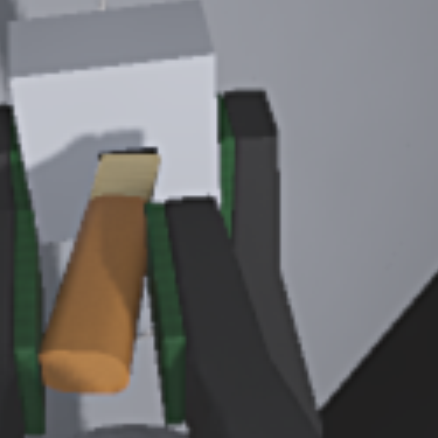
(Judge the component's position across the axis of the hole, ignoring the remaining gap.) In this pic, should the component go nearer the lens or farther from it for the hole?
Farther
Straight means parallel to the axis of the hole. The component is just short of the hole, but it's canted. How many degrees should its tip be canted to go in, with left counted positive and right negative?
+13.4°
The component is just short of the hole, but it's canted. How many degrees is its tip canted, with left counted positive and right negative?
-13.4°
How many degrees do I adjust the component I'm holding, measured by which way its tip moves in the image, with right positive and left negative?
-13.4°
